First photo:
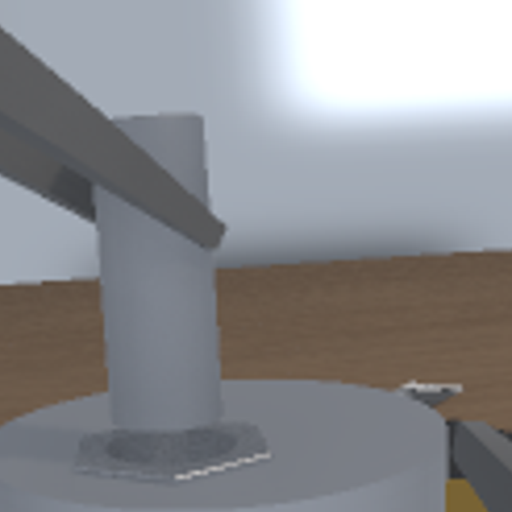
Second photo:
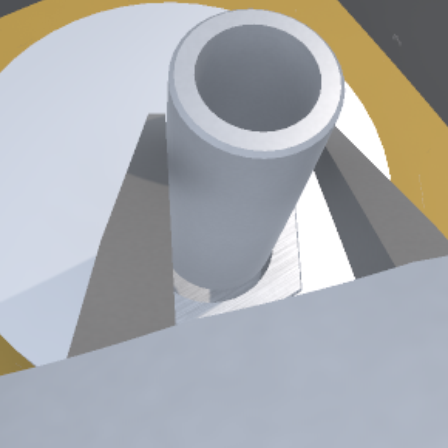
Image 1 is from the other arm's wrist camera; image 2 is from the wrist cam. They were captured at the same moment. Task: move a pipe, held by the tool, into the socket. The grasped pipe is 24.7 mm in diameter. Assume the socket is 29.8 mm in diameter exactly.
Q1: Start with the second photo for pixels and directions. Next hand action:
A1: It's lined up and straight, so slide it straight in.
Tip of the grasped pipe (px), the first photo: (166, 417)
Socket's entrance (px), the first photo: (171, 444)
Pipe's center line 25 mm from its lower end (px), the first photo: (159, 306)
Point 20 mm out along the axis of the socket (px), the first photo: (165, 358)
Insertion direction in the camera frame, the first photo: [0.08, 0.99, 0.12]
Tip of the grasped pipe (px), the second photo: (217, 237)
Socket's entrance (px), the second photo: (210, 241)
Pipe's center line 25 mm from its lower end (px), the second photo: (228, 194)
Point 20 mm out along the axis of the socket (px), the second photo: (218, 210)
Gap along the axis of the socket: 7 mm
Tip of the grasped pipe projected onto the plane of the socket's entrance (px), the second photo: (214, 247)
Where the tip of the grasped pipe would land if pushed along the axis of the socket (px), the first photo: (168, 446)

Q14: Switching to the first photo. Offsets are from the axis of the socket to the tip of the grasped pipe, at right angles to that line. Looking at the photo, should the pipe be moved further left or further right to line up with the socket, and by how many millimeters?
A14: Further right, 1 mm
